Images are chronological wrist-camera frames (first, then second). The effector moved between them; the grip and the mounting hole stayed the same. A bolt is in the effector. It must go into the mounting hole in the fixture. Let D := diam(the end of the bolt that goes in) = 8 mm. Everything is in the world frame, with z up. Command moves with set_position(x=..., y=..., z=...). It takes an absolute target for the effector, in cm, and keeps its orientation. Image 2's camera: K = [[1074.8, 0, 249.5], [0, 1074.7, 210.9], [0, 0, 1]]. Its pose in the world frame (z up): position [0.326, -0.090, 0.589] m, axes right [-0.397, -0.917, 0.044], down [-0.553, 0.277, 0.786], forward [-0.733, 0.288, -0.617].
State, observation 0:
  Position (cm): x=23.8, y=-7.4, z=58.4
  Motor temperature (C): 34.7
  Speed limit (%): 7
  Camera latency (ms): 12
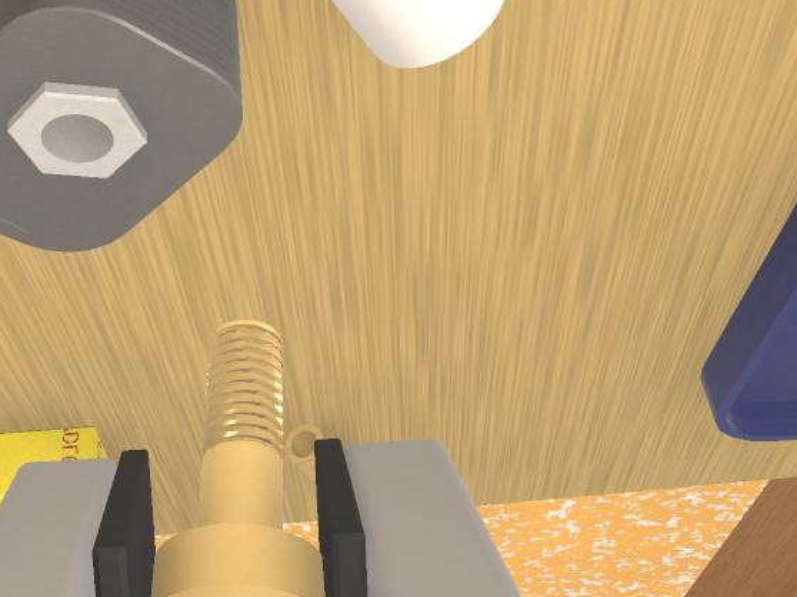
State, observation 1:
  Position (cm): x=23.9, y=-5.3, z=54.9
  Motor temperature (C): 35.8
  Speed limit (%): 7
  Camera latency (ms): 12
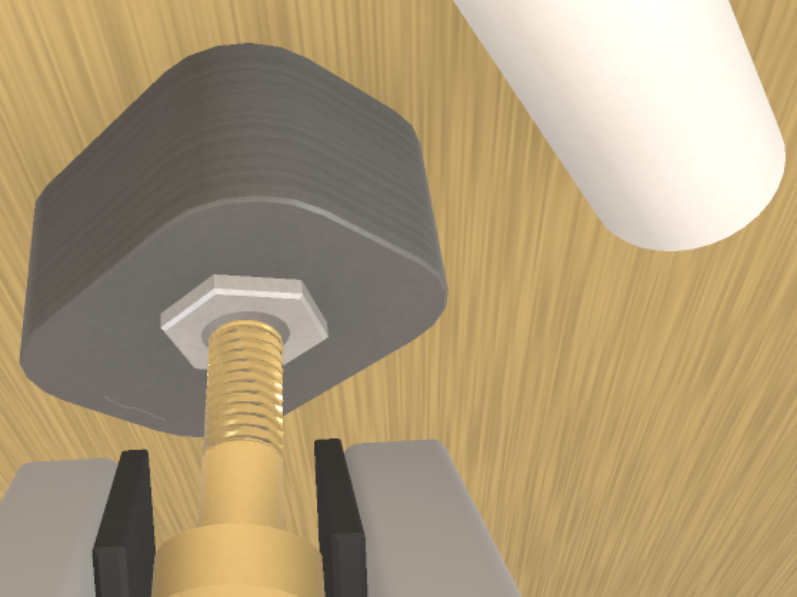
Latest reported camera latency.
12 ms
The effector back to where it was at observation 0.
set_position(x=23.8, y=-7.4, z=58.4)
